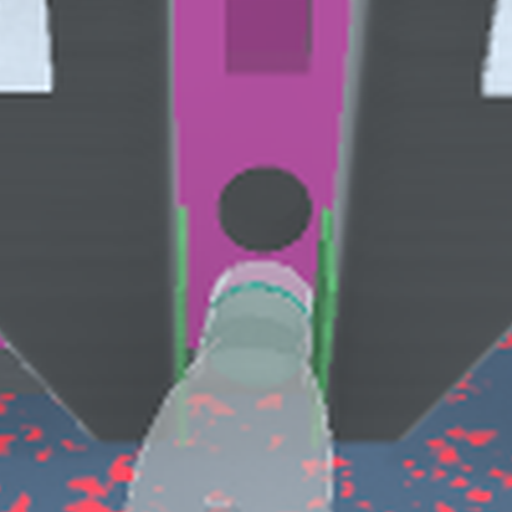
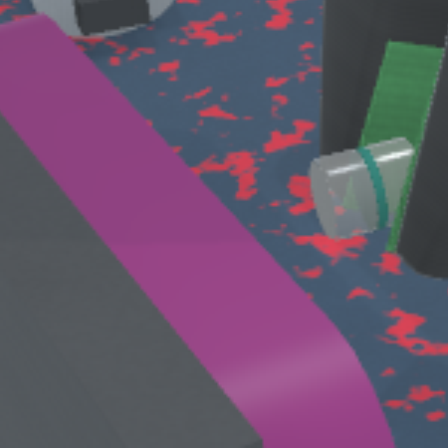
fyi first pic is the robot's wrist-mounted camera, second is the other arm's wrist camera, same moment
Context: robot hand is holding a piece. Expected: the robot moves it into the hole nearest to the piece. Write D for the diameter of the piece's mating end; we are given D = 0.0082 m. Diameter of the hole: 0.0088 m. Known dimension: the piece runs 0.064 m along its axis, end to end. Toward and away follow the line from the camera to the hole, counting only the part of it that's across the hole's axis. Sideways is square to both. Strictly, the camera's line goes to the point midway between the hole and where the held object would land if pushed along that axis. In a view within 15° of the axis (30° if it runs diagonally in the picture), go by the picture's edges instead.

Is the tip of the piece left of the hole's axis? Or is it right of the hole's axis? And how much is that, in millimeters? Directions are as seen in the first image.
0.9 mm left
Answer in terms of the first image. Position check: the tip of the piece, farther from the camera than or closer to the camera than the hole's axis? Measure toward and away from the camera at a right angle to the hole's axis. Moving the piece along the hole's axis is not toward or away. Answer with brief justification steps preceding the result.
The first image: leading end at (263, 305), hole at (264, 209)
The second image: leading end at (322, 200), hole at (97, 289)
Let g be the gap along the axis, d the offset away from the first image's camera, and s the offset to the right in the first image
s ≈ -0.9 mm
In the first image it looks 7.4 mm out along the axis: 0.4 g + 0.92 d + 0.01 s = 7.4
In the second image it looks 24.4 mm out along the axis: 0.97 g - 0.15 d - 0.2 s = 24.4
Solving: g = 24.6 mm, d = -2.6 mm
So: Closer
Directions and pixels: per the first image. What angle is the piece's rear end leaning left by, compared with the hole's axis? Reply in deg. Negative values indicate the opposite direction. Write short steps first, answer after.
Leading end at (263, 305)
20 mm back along its center line: (240, 439)
If it were straight, that would be at (274, 441)
The difference has a component of 34.2 px left
At about 14.97 px/mm, that's 34.2 / 14.97 = 2.3 mm
Its rear end leans asin(2.3 / 20) = 7° that way, so its leading end points right
So: 7
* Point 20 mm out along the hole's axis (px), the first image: (274, 308)
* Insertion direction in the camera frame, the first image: [0.00, -0.48, 0.88]
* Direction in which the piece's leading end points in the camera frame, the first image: [0.12, -0.47, 0.88]
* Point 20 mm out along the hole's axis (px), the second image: (279, 231)
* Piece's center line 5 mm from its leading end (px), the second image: (369, 188)
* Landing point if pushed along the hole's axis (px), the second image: (98, 271)
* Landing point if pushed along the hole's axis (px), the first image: (252, 183)
